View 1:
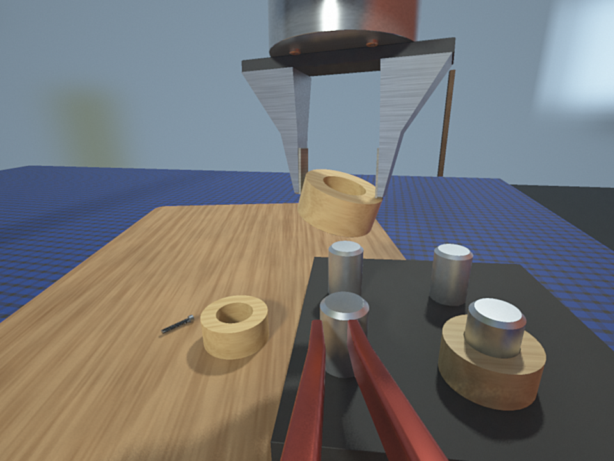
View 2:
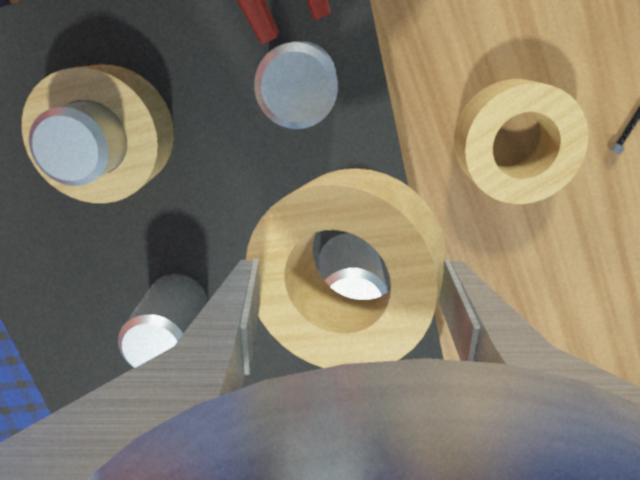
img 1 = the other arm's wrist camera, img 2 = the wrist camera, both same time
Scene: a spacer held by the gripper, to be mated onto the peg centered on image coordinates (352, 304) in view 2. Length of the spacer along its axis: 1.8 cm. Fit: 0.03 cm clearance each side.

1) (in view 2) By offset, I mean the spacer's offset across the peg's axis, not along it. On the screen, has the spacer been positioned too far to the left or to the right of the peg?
It has been positioned too far to the right.

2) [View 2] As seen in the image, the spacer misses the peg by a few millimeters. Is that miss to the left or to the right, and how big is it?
To the right, 2.7 mm

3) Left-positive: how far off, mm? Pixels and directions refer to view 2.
-2.7 mm

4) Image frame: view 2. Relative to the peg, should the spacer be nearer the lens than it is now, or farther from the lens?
Farther

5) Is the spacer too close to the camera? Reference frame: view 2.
Yes.

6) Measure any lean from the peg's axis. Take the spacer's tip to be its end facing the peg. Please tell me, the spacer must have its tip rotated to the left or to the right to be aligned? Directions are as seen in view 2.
To the left.

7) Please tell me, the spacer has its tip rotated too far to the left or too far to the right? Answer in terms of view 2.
Too far to the right.

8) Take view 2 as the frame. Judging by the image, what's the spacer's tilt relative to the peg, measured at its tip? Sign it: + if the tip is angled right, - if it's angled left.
17°

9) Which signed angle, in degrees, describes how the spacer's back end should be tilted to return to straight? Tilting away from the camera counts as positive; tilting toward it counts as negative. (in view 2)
+5°
